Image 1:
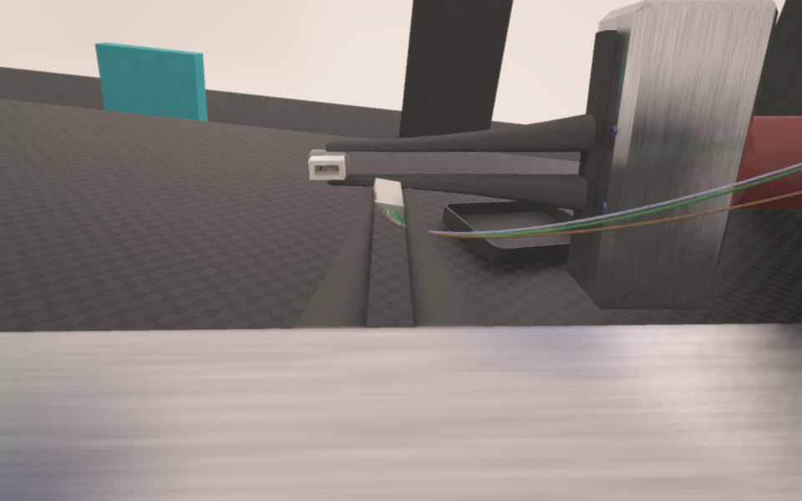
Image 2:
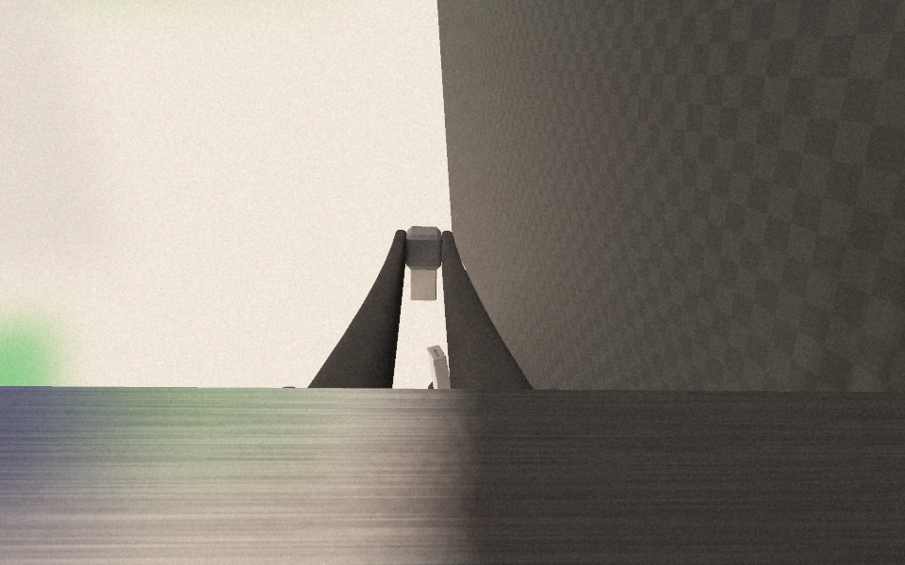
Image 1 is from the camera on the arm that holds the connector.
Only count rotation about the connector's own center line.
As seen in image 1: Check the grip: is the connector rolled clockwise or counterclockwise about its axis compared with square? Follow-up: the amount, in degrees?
Clockwise, 11 degrees

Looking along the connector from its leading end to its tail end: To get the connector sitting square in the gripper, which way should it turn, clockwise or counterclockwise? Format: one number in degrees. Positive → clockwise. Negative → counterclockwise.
11
